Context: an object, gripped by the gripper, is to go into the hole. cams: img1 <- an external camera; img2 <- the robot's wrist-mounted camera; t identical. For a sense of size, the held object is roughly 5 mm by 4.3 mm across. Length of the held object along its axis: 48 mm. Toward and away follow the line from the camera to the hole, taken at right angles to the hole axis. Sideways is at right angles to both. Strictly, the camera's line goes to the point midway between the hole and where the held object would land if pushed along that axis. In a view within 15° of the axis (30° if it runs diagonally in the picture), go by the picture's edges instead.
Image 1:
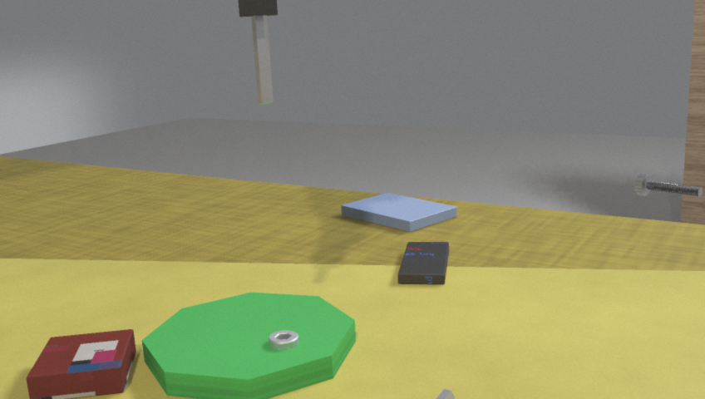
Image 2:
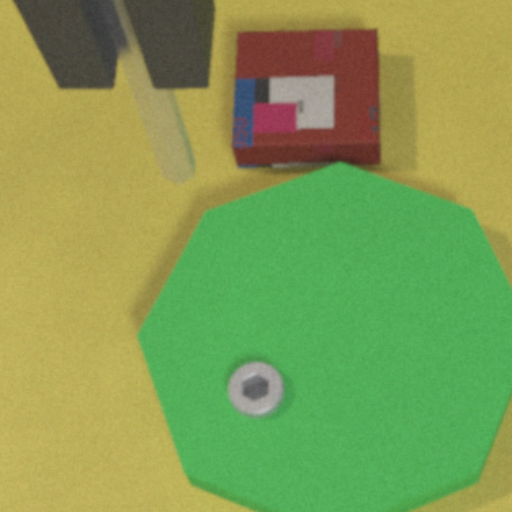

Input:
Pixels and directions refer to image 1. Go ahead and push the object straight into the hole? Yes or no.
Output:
Yes. It's lined up and straight, so push it straight in.
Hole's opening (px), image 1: (283, 336)
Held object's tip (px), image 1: (265, 103)
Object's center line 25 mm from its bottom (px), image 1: (259, 26)
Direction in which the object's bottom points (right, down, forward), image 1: [0.05, 0.97, 0.24]
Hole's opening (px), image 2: (255, 386)
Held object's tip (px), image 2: (179, 170)
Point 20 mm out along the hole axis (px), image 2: (242, 347)
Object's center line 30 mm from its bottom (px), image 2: (135, 39)
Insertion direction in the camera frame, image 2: [-0.01, 0.46, 0.89]
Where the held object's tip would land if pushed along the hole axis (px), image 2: (254, 386)
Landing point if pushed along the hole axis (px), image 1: (283, 336)
